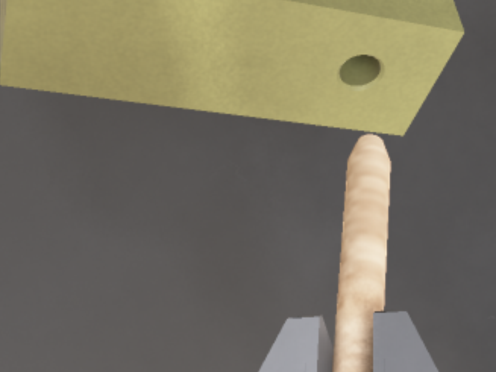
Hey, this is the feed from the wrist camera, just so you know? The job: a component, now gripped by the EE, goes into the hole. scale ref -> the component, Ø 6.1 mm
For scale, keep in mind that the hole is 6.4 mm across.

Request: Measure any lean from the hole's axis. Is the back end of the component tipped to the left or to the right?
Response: left

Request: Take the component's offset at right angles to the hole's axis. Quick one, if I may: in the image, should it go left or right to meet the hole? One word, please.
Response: right
